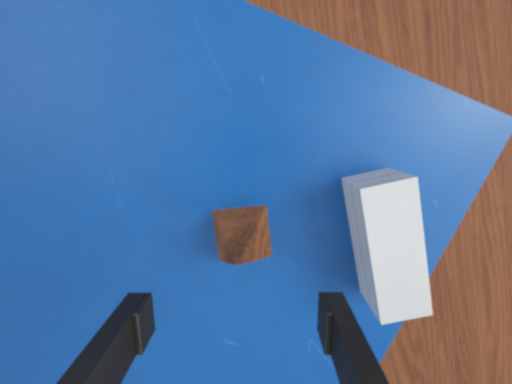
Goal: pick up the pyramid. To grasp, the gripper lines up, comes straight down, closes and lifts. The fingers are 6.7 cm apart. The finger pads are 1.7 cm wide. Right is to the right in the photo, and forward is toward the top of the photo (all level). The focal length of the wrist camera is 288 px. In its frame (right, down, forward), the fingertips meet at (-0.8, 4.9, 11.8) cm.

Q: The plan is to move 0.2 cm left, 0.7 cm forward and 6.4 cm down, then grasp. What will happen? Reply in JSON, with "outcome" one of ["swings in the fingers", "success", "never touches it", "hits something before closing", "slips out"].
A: {"outcome": "success"}

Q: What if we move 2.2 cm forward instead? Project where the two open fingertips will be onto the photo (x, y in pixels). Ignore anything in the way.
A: (149, 261) and (320, 261)

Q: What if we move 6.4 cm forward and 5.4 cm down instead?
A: (180, 145) and (303, 144)

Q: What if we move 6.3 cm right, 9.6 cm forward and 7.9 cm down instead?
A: (292, 90) and (403, 89)

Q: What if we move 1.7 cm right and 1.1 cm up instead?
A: (188, 330) and (369, 329)
